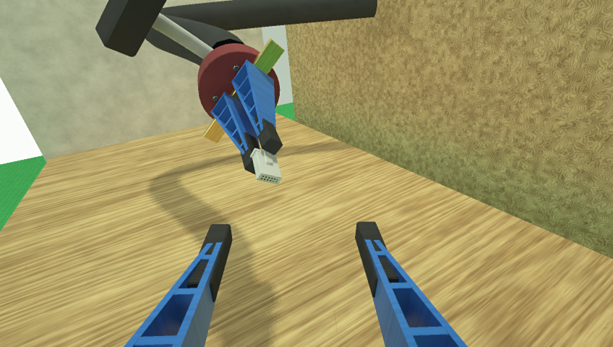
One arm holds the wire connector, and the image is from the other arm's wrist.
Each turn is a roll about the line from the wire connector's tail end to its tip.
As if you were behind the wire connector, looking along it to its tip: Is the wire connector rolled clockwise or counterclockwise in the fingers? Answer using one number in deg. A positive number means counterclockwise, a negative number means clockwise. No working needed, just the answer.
-11
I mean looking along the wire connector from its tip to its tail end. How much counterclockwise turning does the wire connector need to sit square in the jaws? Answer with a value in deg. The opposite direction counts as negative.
-11
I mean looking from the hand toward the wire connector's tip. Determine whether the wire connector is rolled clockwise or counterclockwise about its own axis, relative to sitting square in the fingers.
clockwise
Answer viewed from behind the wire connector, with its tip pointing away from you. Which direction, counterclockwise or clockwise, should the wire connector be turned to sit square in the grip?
counterclockwise
